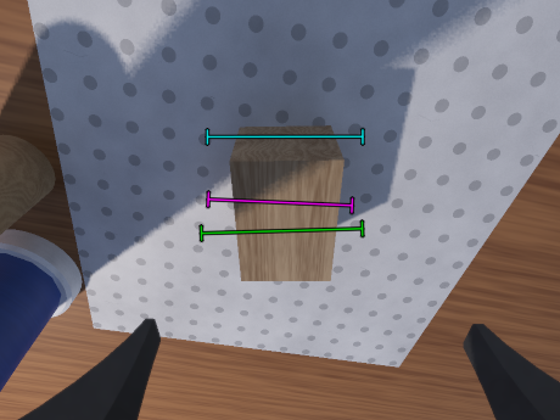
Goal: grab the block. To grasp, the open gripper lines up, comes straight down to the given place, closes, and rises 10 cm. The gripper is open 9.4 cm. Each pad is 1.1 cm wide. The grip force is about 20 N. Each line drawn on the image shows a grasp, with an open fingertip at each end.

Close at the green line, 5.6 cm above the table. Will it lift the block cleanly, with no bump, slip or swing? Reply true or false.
false
